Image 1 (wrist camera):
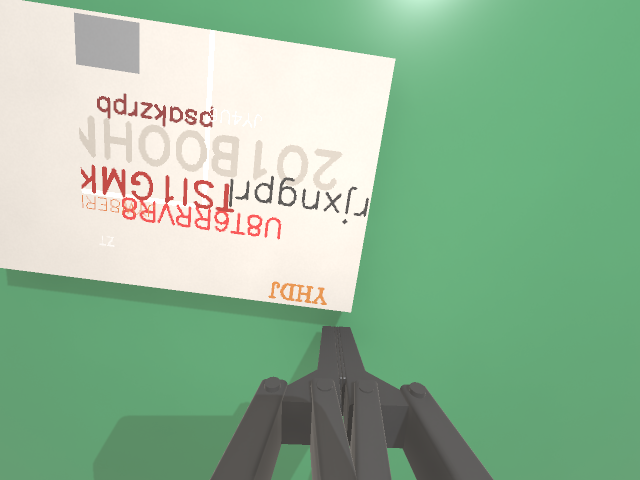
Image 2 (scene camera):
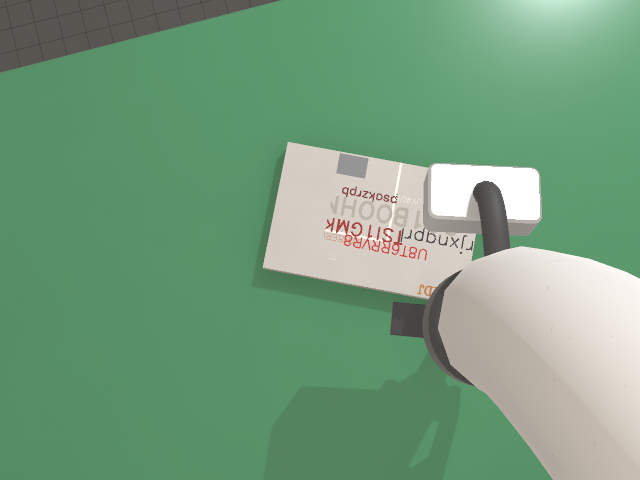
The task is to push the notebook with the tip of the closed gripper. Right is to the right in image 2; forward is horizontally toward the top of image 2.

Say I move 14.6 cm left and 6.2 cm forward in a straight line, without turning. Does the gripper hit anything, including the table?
Yes.
